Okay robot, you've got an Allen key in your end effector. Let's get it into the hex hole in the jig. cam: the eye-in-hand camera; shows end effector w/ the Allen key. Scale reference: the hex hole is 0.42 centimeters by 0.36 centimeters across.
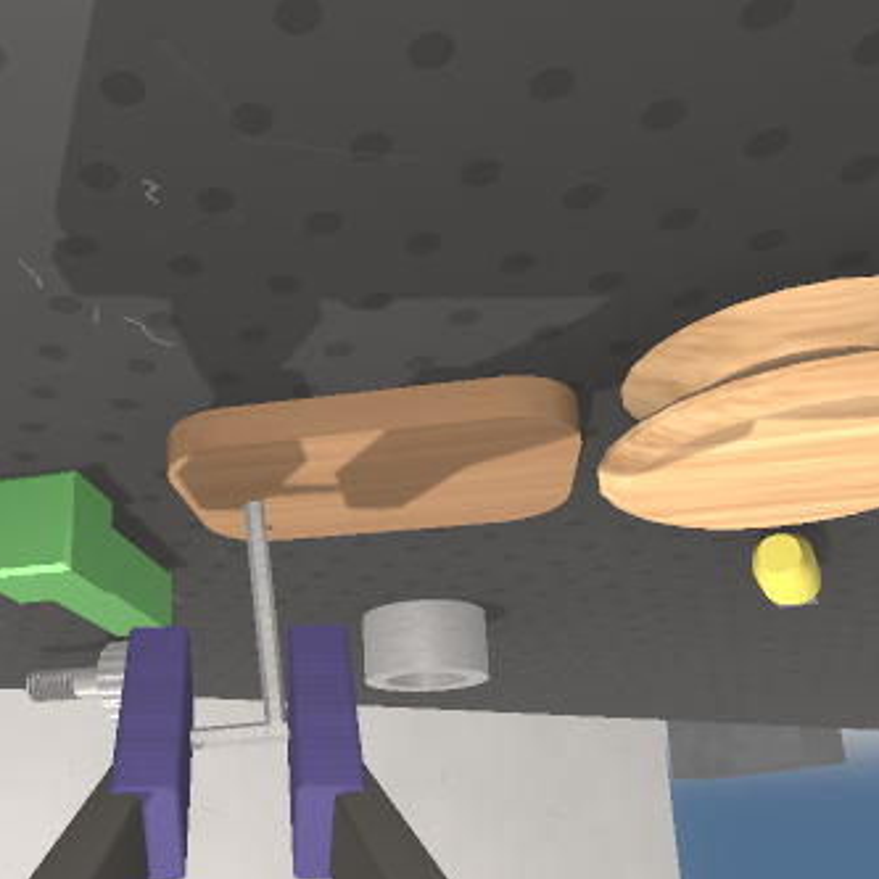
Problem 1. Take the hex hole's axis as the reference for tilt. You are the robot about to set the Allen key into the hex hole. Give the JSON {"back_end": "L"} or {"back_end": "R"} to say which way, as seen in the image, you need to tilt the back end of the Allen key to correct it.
{"back_end": "L"}
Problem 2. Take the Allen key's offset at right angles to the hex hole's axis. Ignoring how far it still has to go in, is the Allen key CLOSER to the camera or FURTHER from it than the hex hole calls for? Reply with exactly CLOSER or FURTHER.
CLOSER
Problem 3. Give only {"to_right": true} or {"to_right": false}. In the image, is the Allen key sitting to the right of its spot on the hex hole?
{"to_right": false}
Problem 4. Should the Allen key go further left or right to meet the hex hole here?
right
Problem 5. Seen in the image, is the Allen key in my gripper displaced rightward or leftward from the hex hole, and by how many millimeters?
Leftward, 1.7 mm
